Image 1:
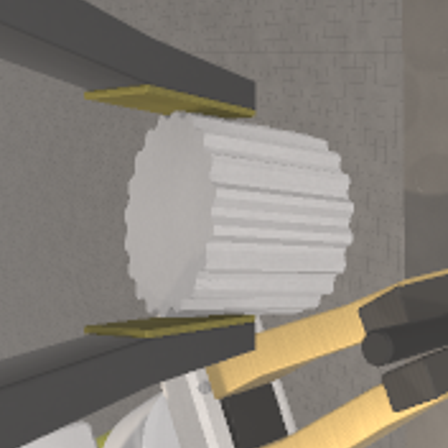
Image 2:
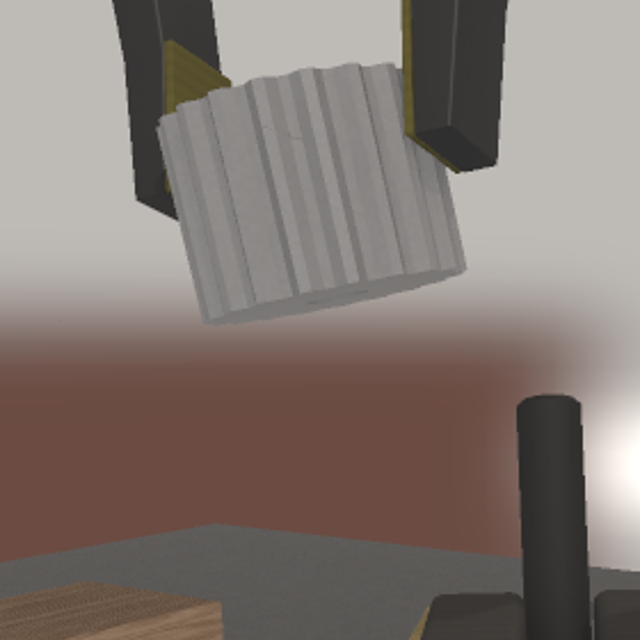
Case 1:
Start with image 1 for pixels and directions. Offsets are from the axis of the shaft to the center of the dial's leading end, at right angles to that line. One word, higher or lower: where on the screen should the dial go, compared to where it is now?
lower
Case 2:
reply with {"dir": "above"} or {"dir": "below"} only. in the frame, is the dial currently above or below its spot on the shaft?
{"dir": "above"}
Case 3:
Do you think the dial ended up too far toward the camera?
No
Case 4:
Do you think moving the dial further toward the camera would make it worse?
No
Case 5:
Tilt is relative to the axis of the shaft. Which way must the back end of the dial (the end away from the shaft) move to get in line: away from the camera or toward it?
Toward it
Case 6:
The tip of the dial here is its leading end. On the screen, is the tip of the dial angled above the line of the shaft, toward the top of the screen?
No
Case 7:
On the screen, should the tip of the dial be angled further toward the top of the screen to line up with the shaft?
Yes
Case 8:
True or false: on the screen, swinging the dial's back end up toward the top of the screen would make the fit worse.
True
